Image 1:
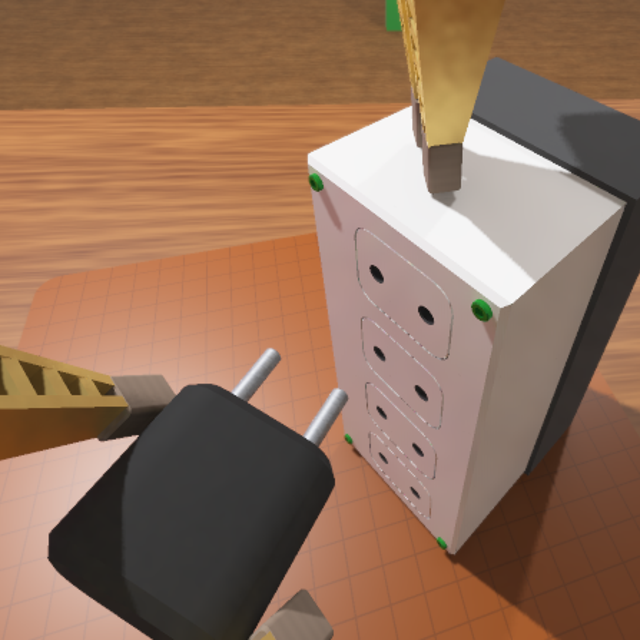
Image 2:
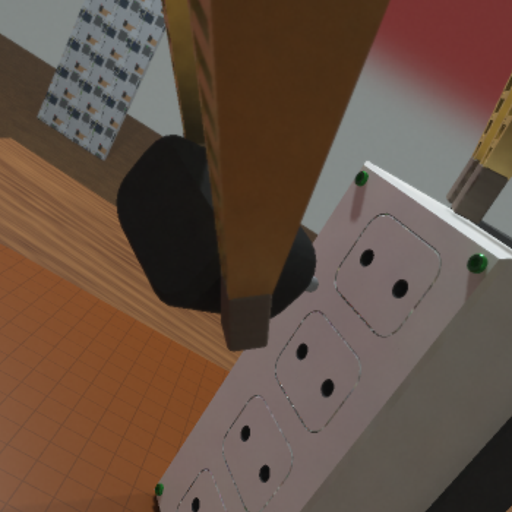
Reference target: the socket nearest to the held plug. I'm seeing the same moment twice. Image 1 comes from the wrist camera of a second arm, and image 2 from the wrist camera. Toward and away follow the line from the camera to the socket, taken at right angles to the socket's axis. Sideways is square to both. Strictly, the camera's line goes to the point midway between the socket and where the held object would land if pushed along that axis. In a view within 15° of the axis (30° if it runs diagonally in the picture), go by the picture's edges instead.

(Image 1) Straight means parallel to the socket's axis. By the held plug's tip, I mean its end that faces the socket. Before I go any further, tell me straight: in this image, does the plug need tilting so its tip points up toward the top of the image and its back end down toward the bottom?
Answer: No

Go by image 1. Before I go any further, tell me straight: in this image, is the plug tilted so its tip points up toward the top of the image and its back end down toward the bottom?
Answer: Yes

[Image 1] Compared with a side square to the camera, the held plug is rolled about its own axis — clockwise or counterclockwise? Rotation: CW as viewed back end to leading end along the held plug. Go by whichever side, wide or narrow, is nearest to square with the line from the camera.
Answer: counterclockwise

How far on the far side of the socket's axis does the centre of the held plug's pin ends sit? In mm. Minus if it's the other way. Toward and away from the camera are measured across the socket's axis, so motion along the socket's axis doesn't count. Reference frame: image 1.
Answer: 7

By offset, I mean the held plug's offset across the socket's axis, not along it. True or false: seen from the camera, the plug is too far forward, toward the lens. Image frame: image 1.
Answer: False

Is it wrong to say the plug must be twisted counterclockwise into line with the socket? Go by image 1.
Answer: No

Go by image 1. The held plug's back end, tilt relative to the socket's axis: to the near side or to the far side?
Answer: near side

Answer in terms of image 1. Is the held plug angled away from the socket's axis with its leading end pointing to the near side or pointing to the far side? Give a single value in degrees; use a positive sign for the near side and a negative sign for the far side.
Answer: -14
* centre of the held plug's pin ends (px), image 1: (307, 373)
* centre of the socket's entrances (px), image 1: (400, 294)
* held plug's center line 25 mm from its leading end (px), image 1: (239, 467)
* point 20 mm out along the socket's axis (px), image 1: (339, 338)
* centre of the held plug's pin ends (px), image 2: (295, 258)
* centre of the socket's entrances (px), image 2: (382, 272)
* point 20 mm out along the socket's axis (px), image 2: (334, 251)
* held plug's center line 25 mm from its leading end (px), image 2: (242, 241)
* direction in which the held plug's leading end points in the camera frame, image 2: [0.62, 0.10, 0.78]
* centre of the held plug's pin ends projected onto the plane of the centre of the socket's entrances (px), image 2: (367, 289)
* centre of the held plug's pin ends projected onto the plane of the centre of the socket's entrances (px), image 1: (396, 307)
